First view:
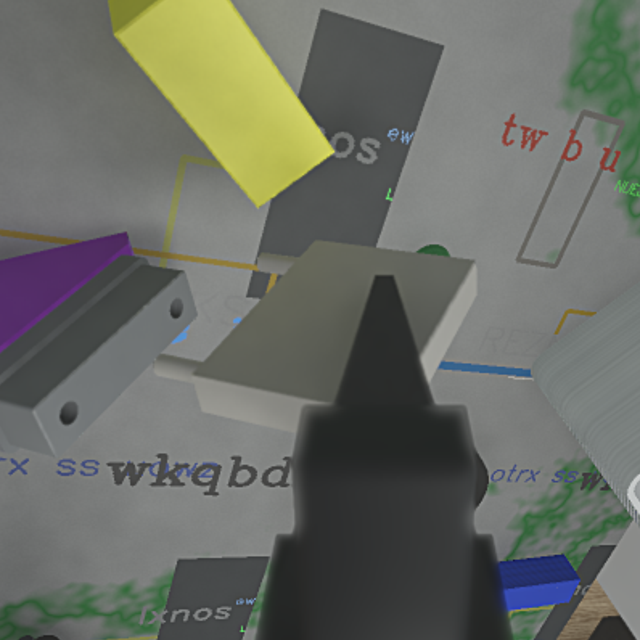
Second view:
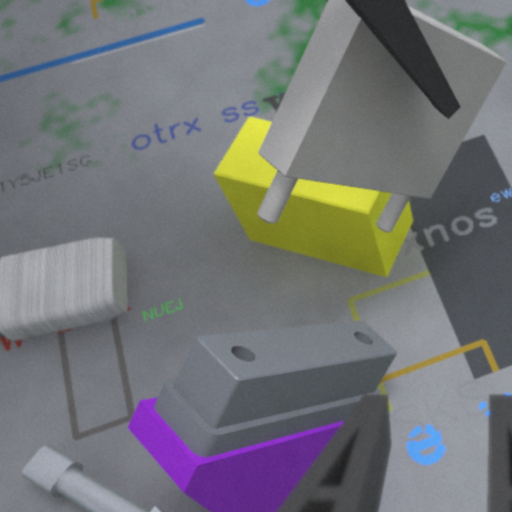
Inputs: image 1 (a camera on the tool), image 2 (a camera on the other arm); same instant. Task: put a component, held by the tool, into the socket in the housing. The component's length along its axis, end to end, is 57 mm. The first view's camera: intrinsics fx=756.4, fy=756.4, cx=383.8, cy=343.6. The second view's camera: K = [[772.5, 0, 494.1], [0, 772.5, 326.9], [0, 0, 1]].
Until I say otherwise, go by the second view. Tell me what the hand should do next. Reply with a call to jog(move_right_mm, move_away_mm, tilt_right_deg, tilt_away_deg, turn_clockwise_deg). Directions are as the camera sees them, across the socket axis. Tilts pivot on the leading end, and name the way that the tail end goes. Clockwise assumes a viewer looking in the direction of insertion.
jog(9.5, -14.0, 0, 0, -1)
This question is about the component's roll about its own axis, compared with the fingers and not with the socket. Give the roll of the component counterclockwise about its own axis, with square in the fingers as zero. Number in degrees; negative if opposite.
12.8
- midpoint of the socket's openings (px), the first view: [127, 356]
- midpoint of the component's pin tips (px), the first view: [213, 308]
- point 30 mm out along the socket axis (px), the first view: [225, 376]
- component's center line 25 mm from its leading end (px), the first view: [306, 324]
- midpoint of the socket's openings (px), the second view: [309, 345]
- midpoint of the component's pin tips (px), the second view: [330, 224]
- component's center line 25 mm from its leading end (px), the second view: [374, 140]
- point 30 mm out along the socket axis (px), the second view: [361, 248]
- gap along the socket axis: 27 mm
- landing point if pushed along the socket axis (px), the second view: [287, 307]
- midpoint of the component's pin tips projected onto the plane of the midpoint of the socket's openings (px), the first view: [123, 293]
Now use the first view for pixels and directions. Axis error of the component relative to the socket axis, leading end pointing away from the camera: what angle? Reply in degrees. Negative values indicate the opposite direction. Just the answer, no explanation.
0.0
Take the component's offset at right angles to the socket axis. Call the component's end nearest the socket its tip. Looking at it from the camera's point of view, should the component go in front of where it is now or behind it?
behind
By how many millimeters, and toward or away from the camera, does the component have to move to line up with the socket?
6 mm away from the camera.
